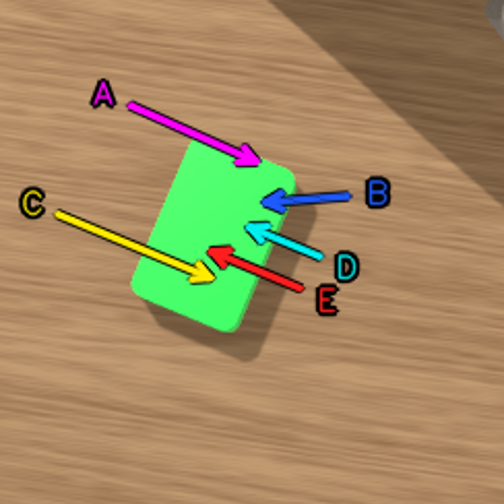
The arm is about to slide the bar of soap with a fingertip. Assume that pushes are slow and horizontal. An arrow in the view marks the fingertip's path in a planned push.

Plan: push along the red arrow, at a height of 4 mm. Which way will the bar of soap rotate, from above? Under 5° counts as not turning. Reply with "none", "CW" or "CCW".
CW
